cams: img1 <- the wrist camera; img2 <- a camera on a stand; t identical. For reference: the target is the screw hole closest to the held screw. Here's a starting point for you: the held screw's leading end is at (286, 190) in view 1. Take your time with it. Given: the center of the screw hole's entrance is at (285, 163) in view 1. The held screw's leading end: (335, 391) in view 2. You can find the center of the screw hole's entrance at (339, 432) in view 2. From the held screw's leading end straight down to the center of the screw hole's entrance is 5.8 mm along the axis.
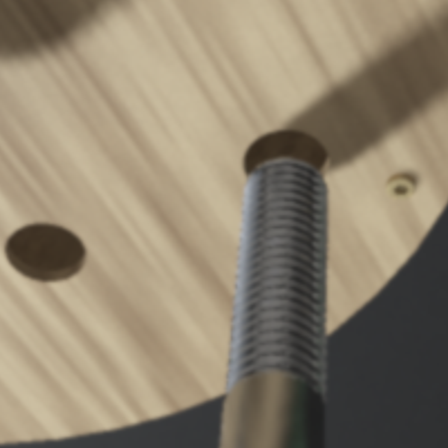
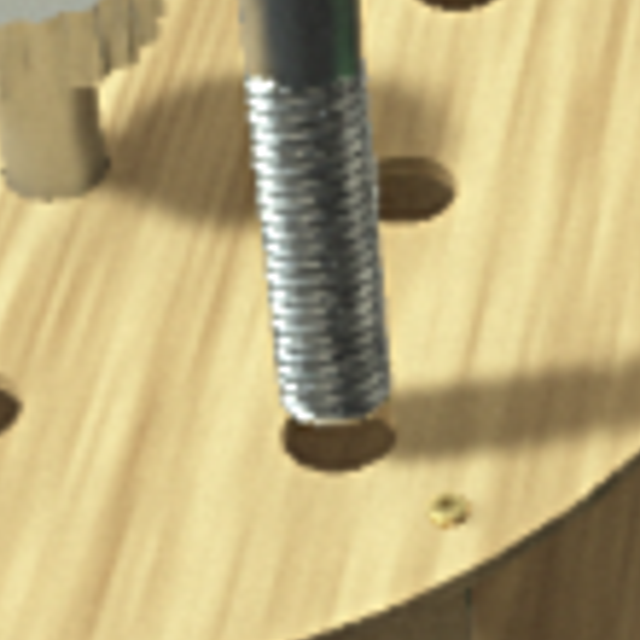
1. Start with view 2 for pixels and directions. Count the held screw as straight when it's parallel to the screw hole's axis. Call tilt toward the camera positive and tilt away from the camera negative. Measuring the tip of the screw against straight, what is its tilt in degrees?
+4°
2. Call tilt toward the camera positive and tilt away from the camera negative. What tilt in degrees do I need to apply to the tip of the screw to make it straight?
-4°
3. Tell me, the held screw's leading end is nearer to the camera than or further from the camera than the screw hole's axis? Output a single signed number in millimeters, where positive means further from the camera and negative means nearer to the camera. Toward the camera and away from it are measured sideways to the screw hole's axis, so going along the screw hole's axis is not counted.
0.0
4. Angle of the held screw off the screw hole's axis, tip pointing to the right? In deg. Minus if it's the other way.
0
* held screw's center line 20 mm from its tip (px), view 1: (281, 285)
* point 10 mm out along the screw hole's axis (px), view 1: (286, 210)
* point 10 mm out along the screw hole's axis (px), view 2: (332, 361)
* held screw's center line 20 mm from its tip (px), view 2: (321, 235)
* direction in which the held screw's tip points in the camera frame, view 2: [0.00, 0.82, 0.58]
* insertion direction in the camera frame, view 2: [-0.01, 0.77, 0.64]
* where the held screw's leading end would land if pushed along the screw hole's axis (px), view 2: (339, 432)
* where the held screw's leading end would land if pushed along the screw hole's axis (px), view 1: (286, 163)
